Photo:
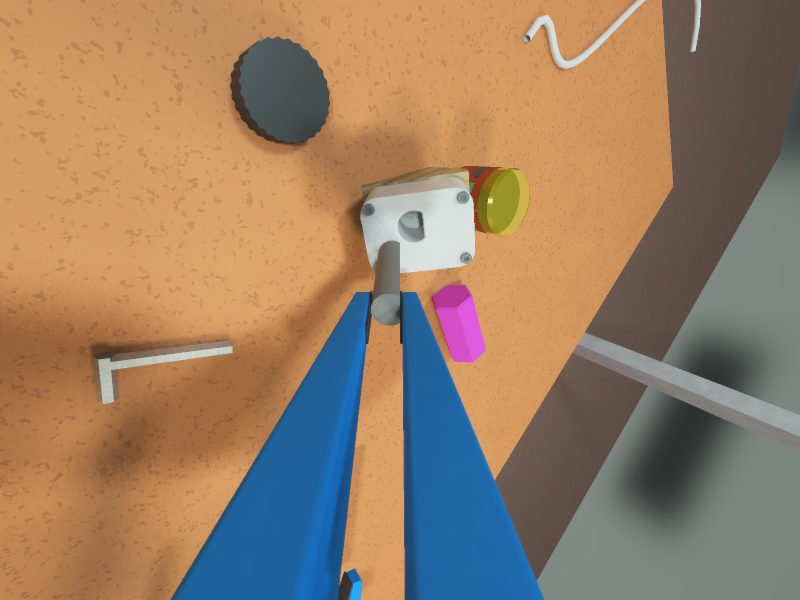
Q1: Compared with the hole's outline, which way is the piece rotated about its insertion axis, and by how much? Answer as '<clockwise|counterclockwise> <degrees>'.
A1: clockwise 7.9
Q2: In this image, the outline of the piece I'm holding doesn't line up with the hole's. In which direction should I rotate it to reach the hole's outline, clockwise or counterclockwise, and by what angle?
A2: Counterclockwise, 7.9°.
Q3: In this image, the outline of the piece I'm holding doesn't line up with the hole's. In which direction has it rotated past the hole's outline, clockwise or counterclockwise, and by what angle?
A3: Clockwise, 7.9°.
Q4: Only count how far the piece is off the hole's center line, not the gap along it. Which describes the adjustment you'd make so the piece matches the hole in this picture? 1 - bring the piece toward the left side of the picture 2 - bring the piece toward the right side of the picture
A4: 2
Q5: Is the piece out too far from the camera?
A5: Yes
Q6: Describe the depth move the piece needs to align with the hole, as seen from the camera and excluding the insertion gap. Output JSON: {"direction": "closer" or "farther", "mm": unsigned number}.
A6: {"direction": "closer", "mm": 16.6}
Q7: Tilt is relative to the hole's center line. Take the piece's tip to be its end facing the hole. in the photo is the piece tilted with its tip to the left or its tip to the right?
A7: left
